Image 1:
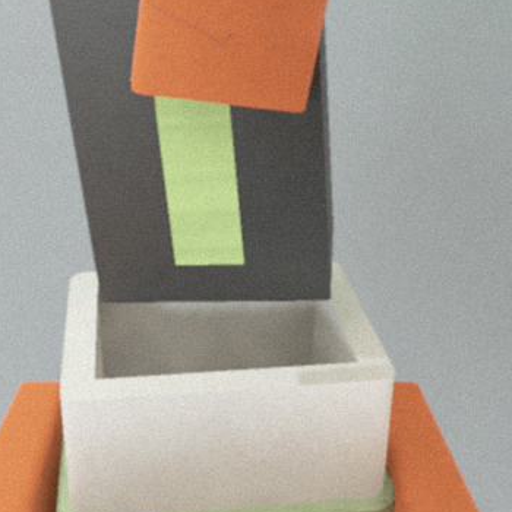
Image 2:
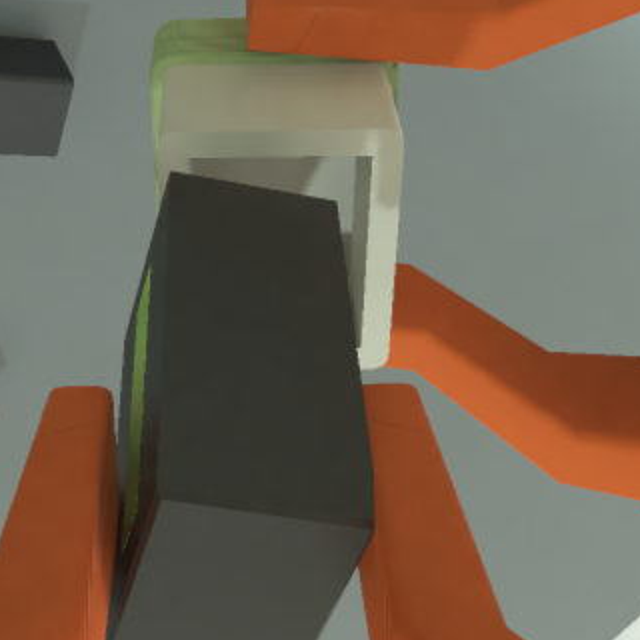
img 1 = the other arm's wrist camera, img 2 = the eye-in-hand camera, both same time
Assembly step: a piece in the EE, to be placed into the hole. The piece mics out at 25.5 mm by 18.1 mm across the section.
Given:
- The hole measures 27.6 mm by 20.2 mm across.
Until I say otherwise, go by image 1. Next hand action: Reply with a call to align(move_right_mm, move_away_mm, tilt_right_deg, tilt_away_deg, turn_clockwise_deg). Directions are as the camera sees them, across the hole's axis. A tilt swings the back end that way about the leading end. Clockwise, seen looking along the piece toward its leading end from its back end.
align(-0.8, -6.2, 5, 1, -14)
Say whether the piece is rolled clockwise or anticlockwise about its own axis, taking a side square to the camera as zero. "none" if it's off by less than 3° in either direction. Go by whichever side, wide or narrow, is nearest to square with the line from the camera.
Clockwise
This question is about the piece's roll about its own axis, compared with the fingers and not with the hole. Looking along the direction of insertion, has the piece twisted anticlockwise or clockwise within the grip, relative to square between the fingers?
clockwise
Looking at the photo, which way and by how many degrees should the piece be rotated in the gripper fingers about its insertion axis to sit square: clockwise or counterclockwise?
counterclockwise, 14.3°
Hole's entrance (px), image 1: [217, 320]
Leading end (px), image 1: [224, 264]
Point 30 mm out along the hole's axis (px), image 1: [217, 61]
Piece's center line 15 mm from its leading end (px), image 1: [212, 146]
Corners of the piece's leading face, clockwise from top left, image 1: [140, 234], [329, 229], [326, 300], [107, 302]
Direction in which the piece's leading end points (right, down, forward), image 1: [0.09, 0.91, 0.41]
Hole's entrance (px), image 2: [278, 258]
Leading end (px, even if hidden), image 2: [225, 269]
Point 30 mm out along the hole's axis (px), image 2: [292, 453]
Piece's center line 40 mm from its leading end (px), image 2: [231, 595]
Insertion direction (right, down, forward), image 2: [0.01, -0.52, 0.86]
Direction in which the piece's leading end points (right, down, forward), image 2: [0.00, -0.59, 0.80]
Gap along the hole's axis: 3.9 mm
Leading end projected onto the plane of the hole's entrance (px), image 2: [225, 247]
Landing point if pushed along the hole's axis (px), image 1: [224, 293]
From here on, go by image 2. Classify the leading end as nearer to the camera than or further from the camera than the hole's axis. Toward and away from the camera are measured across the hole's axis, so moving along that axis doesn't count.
Nearer
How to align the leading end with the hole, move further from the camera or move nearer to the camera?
Further
